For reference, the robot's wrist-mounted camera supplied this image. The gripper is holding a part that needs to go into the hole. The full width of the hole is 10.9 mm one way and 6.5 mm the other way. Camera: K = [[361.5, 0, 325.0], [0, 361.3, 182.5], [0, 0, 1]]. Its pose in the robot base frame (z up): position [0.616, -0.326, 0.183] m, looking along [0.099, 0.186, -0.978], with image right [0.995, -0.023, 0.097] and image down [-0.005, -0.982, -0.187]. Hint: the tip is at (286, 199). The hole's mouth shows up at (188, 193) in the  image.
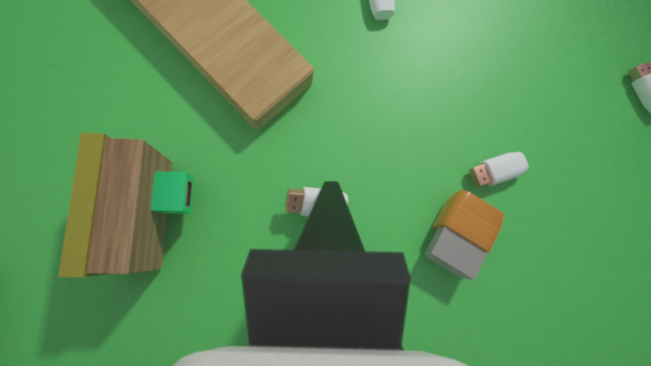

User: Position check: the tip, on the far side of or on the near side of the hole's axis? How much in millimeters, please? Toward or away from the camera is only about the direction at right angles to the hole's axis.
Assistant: 3.9 mm to the far side
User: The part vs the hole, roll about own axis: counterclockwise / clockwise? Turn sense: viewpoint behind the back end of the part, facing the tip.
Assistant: Counterclockwise
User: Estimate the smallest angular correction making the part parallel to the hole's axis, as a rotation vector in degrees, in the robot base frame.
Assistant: [0, -10, 1]
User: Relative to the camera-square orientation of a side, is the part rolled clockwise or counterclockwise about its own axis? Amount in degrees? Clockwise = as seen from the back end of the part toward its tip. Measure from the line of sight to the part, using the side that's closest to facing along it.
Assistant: 27.7° counterclockwise
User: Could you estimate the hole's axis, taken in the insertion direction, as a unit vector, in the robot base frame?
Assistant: [-1.00, 0.04, 0.00]
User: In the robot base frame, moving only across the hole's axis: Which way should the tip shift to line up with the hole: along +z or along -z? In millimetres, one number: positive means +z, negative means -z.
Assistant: 4.1
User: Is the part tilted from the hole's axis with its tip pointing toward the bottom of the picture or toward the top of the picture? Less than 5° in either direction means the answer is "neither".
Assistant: neither
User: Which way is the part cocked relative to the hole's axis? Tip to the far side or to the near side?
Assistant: Near side
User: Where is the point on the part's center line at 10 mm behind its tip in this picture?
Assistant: (307, 201)
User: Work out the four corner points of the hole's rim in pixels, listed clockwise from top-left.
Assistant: (188, 180), (191, 183), (189, 206), (185, 204)
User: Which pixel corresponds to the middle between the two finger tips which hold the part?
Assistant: (331, 201)
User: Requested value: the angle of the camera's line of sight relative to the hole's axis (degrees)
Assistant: 74.6
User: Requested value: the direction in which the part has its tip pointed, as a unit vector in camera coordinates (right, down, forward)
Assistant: [-0.96, -0.10, -0.26]
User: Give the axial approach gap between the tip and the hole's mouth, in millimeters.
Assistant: 44.0
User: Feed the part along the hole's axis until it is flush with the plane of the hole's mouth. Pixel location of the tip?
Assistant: (191, 196)
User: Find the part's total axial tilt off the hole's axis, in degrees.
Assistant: 10.5
